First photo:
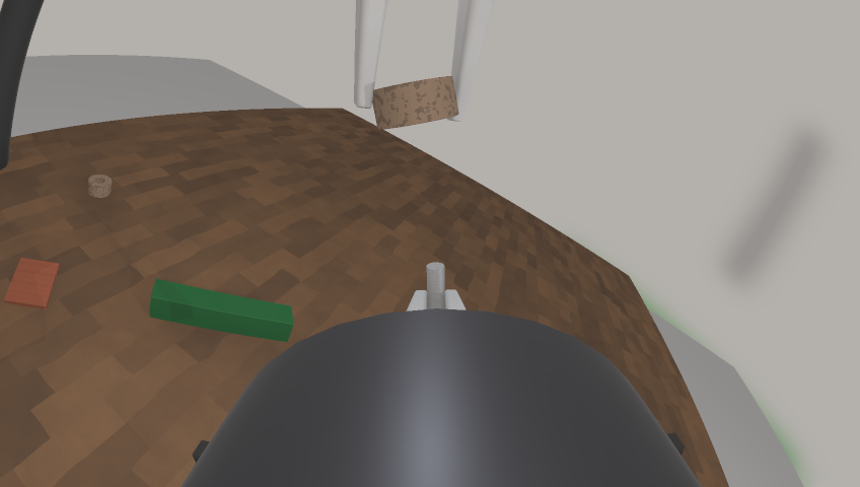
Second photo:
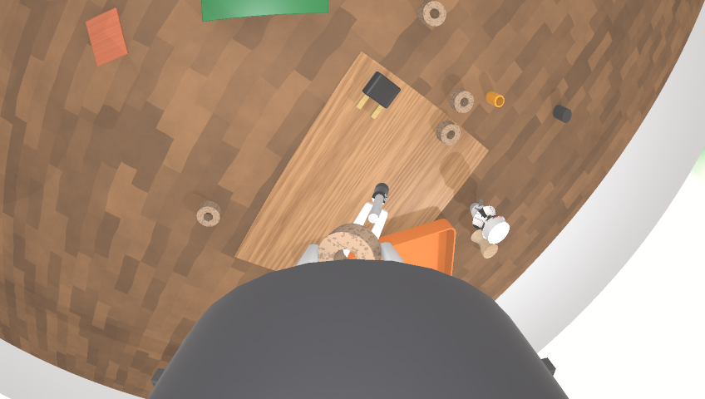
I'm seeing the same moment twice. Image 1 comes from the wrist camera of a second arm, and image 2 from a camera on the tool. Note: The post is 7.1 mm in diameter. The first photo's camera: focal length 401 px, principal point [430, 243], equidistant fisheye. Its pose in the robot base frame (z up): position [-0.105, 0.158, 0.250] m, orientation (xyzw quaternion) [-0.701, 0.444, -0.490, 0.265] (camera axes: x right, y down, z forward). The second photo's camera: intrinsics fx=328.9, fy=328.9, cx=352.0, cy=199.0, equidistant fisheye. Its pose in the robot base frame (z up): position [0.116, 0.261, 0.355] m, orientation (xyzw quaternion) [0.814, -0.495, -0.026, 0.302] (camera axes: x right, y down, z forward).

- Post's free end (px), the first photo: [435, 265]
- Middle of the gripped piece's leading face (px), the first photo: [418, 121]
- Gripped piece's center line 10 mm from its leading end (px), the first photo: [413, 94]
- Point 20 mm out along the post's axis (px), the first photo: [434, 217]
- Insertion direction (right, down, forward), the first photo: [0.02, 0.93, 0.36]
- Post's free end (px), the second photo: [373, 218]
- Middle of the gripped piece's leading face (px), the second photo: [354, 250]
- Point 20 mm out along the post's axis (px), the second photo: [369, 229]
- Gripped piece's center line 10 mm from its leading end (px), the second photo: [348, 257]
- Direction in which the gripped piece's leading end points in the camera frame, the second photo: [0.30, -0.23, 0.92]
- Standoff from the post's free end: 56 mm
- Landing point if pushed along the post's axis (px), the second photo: [367, 213]
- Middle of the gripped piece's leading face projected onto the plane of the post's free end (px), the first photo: [422, 264]

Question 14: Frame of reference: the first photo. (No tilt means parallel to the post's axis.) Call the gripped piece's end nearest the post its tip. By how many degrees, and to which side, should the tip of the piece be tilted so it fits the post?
9° to the left

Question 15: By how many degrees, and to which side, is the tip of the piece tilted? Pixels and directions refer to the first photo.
9° to the right

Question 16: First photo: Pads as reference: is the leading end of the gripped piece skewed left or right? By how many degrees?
Right, 19 degrees

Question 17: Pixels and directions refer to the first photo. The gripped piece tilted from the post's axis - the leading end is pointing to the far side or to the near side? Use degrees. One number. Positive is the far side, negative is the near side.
0

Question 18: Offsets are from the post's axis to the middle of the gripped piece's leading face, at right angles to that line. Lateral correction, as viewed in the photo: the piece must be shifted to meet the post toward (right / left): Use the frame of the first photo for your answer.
Right

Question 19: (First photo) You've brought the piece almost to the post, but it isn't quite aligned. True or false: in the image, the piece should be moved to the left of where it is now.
False

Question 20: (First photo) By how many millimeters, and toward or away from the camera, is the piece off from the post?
1 mm away from the camera.

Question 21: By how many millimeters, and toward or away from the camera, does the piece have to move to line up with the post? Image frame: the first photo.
1 mm toward the camera.

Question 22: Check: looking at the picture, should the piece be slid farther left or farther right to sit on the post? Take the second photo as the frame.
Farther right

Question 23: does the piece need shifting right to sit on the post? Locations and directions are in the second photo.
yes
